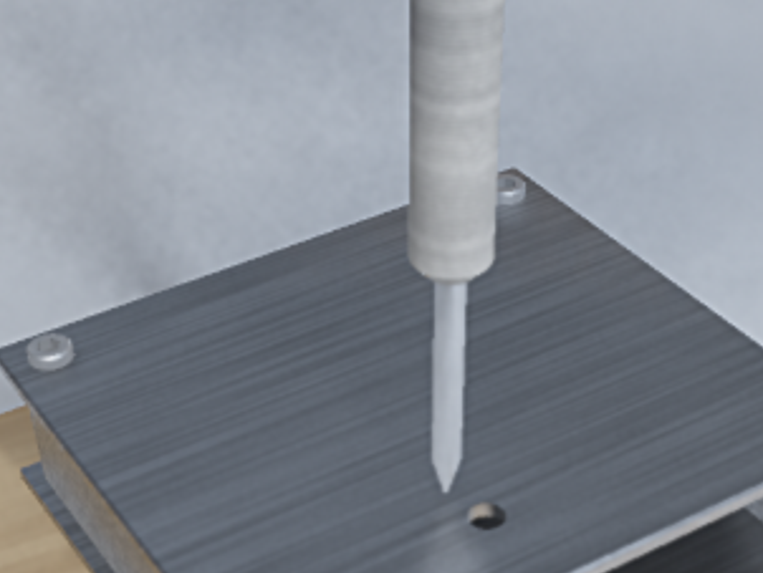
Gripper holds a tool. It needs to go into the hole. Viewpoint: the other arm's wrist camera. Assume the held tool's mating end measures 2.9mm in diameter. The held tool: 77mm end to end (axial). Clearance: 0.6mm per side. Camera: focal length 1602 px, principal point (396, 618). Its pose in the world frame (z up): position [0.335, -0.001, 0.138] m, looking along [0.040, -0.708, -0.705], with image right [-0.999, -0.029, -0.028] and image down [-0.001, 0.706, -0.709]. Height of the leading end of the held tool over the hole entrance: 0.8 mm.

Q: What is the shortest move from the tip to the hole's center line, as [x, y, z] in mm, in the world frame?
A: [-4.3, 3.1, 0.0]
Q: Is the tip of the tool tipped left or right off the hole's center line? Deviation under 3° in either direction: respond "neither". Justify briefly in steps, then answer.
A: Tip at (445, 491)
50 mm back along its center line: (456, 24)
If it were straight, that would be at (441, 28)
The difference has a component of 14.4 px right
At about 12.09 px/mm, that's 14.4 / 12.09 = 1.2 mm
Its rear end leans asin(1.2 / 50) = 1° that way, so its tip points left
=> neither
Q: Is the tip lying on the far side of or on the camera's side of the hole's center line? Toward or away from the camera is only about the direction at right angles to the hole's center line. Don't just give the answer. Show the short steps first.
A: Tip at (445, 491), hole at (486, 516)
Gap along the axis ≈ 0.8 mm
Pushed straight in, it lands at (445, 496)
Its miss has a component of 19.6 px away from the camera
Scale that way ≈ 6.29 px/mm
Offset = 19.6 / 6.29 = 3.1 mm
=> far side
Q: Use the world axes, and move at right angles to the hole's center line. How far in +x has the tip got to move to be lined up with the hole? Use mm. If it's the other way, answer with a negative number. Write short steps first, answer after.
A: Move right ≈ 4.3 mm, along [-1.00, 0.00, 0.00]
Move away from the camera ≈ -3.1 mm, along [0.00, -1.00, 0.00]
x: 4.3 × -1.0 + -3.1 × 0.0 = -4.3 mm
=> -4.3
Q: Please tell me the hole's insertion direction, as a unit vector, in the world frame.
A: [0.00, 0.00, -1.00]
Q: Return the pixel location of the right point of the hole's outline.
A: (506, 516)
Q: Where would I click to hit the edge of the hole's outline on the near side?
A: (486, 529)
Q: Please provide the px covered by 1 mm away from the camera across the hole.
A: 6.4
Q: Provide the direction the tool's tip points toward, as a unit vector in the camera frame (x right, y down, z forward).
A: [0.00, 0.72, 0.69]
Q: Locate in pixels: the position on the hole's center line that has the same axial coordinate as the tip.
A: (486, 510)
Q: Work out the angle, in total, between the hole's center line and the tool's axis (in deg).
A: 2°
